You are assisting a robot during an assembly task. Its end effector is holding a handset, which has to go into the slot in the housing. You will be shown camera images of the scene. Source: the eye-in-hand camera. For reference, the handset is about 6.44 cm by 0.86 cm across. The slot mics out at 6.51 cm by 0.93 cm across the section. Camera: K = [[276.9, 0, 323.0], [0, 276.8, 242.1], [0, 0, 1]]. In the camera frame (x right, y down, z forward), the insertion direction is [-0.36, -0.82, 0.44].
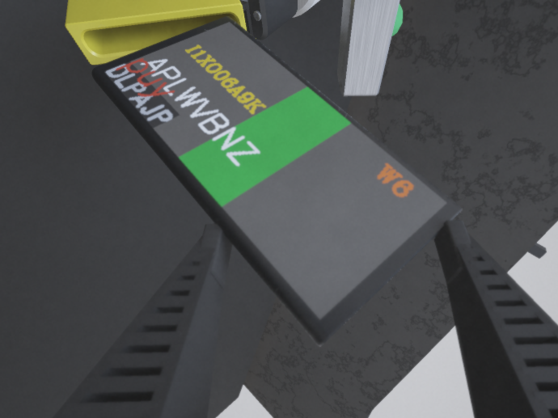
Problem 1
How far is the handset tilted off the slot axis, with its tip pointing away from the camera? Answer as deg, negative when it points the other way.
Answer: -1

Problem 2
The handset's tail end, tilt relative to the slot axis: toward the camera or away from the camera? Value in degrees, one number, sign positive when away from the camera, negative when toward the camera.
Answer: 1

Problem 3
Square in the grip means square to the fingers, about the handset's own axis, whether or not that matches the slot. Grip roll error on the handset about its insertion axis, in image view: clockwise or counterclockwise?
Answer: clockwise

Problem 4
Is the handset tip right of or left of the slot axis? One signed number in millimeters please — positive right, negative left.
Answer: 0.0

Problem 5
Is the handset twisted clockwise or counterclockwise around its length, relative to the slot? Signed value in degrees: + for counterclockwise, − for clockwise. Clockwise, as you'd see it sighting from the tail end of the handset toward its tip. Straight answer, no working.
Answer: 1

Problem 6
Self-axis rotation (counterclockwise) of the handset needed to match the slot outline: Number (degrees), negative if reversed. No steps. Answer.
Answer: -1

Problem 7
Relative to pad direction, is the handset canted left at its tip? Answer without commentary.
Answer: Yes
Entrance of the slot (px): (166, 34)
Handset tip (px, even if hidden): (169, 49)
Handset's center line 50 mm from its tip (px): (238, 116)
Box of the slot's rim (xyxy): [83, 15, 239, 54]
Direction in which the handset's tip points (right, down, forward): [-0.67, -0.69, 0.26]
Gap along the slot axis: 13.6 mm
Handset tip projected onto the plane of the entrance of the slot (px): (166, 34)
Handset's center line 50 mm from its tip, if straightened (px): (185, 123)
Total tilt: 22°
